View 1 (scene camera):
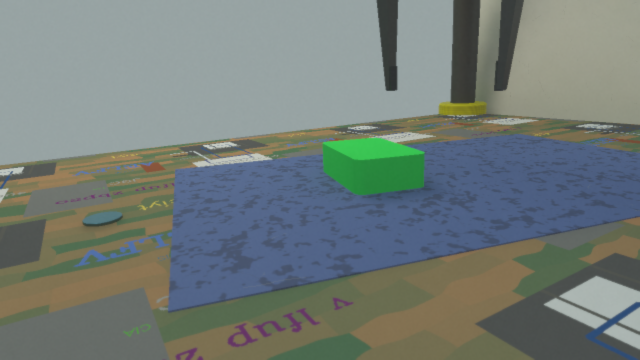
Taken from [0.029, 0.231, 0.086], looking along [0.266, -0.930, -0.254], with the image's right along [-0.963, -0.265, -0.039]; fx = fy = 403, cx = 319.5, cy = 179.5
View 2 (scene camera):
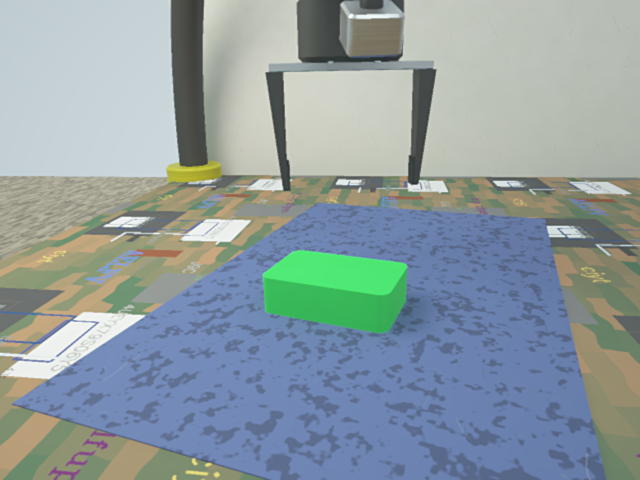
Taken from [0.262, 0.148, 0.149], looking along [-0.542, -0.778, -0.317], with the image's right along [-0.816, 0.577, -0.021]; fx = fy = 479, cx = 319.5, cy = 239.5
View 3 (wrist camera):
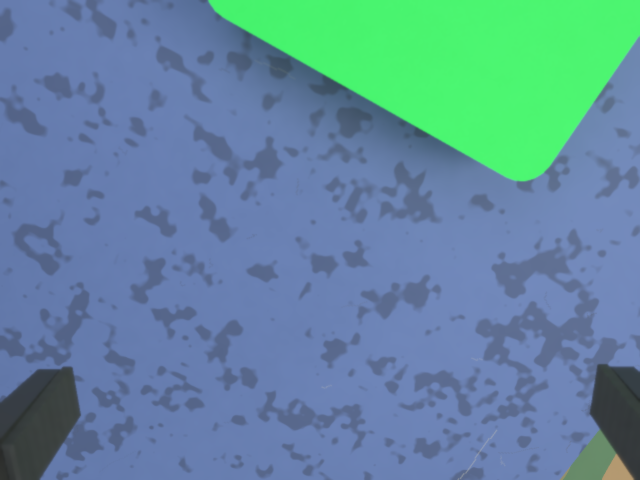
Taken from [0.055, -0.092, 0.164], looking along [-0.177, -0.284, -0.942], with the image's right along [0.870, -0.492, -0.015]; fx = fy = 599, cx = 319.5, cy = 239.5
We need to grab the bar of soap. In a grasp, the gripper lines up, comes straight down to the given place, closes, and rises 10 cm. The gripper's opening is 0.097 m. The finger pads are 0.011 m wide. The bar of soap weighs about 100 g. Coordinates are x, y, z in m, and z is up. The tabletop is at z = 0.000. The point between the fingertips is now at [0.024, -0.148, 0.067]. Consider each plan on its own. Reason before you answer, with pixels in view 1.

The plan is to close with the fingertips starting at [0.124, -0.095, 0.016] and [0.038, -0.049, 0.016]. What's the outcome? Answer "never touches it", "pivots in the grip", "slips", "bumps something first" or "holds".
Open fingertips: [318, 158] and [418, 173]
Their height above the table: 0.016 m
Way in: clear.
The fingers overlap it by 0.010 m from their tips.
They meet a corner or a slope.
That's too steep for friction to hold.
Answer: slips

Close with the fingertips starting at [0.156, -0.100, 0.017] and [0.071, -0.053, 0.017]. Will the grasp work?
Open fingertips: [284, 155] and [372, 170]
Their height above the table: 0.017 m
Way in: a finger hits the bar of soap at [377, 156].
Answer: No

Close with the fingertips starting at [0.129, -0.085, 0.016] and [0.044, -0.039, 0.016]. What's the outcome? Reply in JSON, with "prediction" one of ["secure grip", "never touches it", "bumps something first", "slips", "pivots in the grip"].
Open fingertips: [308, 160] and [408, 177]
Their height above the table: 0.016 m
Way in: clear.
The fingers overlap it by 0.010 m from their tips.
They meet a corner or a slope.
That's too steep for friction to hold.
Answer: {"prediction": "slips"}

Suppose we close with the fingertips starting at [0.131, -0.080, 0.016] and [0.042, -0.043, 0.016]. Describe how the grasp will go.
Open fingertips: [303, 161] and [412, 175]
Their height above the table: 0.016 m
Way in: clear.
The fingers overlap it by 0.010 m from their tips.
They meet a corner or a slope.
That's too steep for friction to hold.
Answer: It slips out as the fingers close.

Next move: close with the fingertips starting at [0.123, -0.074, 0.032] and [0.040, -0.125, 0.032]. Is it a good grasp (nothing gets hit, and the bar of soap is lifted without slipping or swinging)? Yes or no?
Open fingertips: [311, 144] and [419, 134]
Their height above the table: 0.032 m
Way in: clear.
Between the pads: nothing. They close 0.006 m short of it.
Answer: No
